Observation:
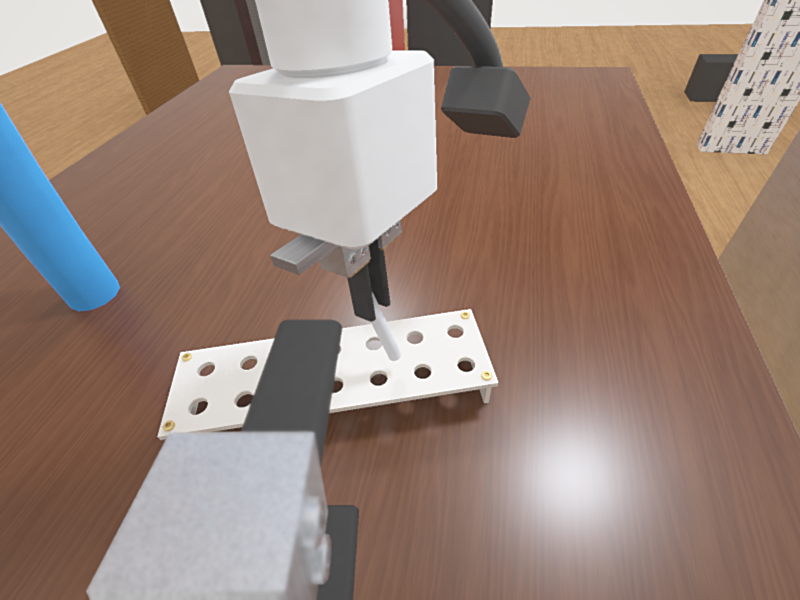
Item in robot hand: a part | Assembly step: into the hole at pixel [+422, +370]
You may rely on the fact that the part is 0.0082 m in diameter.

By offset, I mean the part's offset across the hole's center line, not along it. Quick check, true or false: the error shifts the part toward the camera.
False
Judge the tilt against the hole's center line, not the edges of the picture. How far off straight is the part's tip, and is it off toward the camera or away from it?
10°, toward the camera
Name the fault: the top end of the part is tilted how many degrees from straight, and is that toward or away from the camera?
10 degrees away from the camera
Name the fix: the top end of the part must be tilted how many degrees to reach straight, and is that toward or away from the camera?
10 degrees toward the camera
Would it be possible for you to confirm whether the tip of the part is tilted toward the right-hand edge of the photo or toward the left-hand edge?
It is tilted toward the right-hand edge.
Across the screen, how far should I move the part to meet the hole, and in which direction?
16.0 mm to the right
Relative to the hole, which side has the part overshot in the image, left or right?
Left
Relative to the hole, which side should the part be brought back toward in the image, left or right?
Right
